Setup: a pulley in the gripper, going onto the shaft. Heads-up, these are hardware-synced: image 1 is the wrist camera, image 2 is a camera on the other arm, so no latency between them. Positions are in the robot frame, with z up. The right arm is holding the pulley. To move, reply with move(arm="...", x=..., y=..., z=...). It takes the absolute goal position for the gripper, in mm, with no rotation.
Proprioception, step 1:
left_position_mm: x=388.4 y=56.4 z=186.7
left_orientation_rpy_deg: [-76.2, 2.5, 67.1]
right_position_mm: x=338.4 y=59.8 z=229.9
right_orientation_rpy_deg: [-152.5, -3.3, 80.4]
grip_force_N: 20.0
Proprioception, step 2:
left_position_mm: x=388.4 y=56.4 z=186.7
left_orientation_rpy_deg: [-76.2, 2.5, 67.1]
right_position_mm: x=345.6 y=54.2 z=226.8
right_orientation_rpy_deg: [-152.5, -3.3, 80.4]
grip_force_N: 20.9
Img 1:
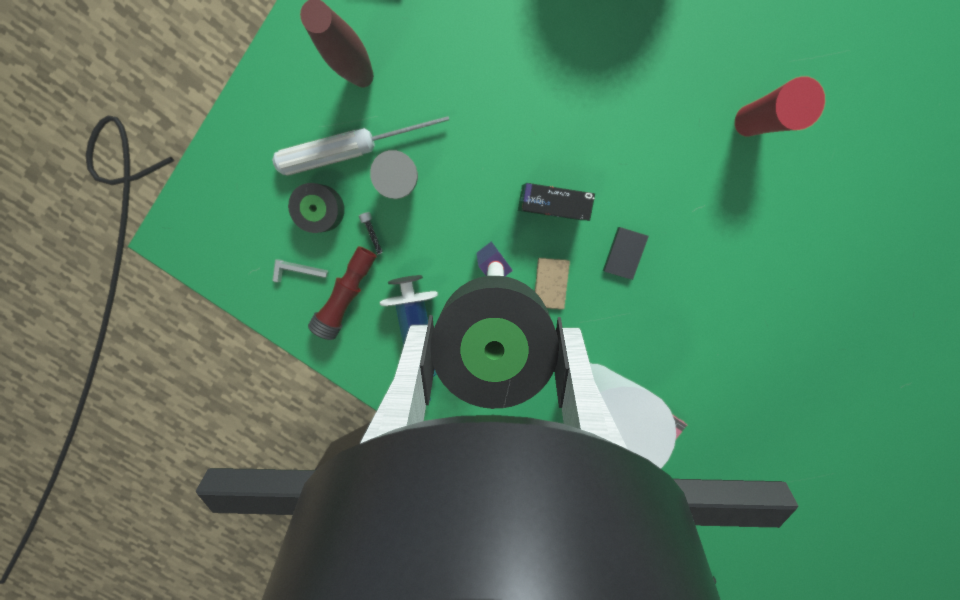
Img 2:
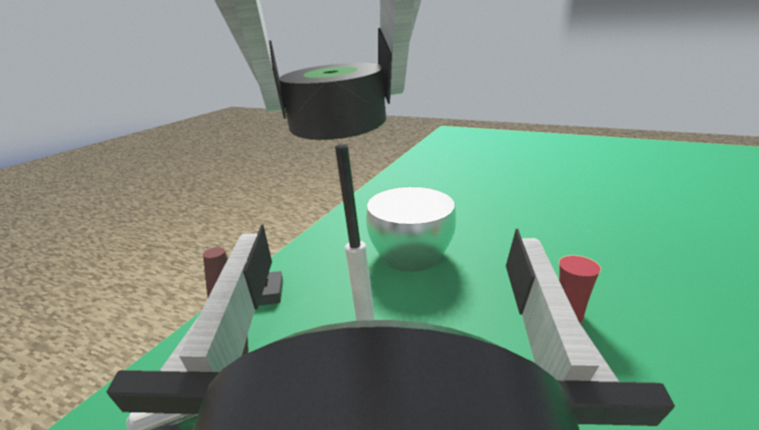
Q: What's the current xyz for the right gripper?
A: x=345.6 y=54.2 z=226.8

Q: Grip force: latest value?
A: 20.9 N

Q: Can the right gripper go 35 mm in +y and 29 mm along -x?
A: move(arm="right", x=316.6, y=89.2, z=226.8)
